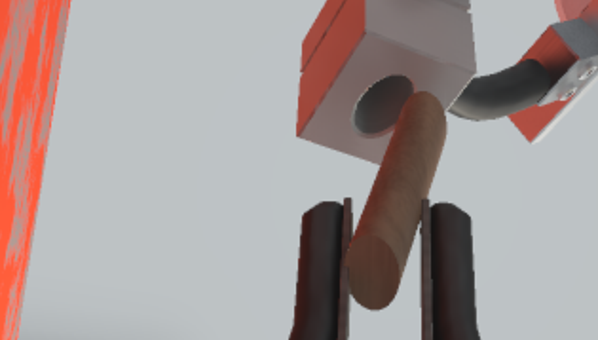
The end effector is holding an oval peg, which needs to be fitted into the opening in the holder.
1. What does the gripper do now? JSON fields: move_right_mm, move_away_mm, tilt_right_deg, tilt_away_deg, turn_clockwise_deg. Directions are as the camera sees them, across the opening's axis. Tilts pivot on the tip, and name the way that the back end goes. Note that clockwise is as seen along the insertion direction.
{"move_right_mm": -5.7, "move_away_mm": 2.0, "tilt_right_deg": 14, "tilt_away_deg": 9, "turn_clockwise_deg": 27}
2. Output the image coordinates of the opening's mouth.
x=383, y=107
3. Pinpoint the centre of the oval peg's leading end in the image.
x=422, y=128
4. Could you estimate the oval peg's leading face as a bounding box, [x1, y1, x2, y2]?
[399, 91, 446, 163]
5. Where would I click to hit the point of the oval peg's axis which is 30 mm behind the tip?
x=371, y=273
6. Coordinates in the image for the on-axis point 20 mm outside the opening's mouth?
x=384, y=210
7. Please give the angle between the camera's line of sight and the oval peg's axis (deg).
39°
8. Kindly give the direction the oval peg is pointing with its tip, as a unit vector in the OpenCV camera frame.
[0.23, -0.64, 0.74]
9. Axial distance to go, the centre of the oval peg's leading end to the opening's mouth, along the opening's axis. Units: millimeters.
6.5 mm
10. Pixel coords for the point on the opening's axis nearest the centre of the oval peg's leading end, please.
x=383, y=139
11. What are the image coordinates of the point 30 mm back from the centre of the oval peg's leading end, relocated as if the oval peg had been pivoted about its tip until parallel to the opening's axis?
x=430, y=301
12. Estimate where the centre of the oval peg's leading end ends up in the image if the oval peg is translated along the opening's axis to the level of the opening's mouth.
x=421, y=96
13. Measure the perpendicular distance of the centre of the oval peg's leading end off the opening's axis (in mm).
6.1 mm
